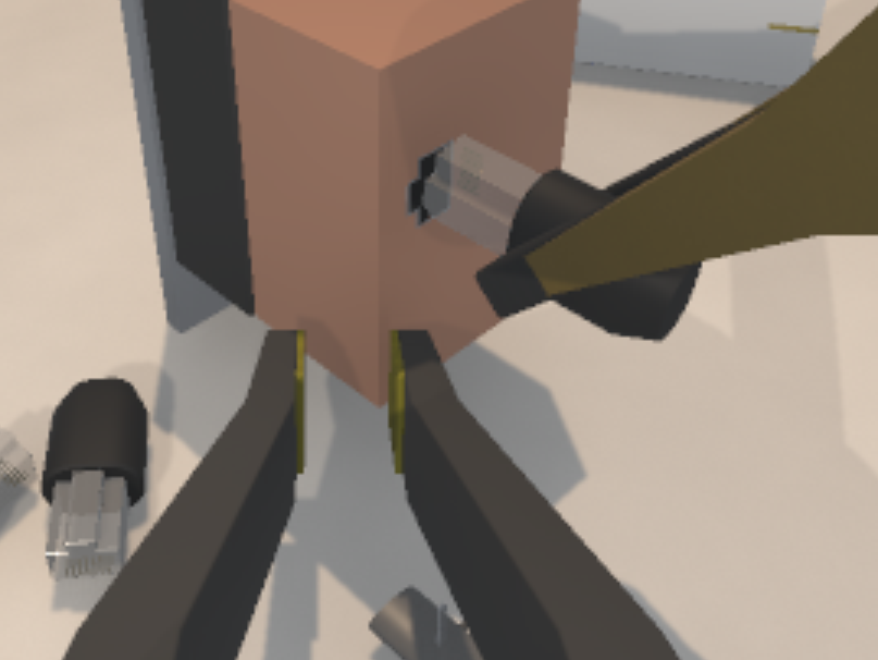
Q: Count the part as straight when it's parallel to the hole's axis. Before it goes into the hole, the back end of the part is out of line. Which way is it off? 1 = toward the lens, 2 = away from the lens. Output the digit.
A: 2
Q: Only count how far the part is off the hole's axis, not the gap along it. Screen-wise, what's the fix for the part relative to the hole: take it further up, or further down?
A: Take it further down on the screen.
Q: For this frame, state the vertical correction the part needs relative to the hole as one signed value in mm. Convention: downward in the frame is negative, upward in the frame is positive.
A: -1.9 mm
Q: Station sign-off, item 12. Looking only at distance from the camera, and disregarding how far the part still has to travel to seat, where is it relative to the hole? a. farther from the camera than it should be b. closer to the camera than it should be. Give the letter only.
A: b
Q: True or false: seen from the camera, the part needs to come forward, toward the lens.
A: False
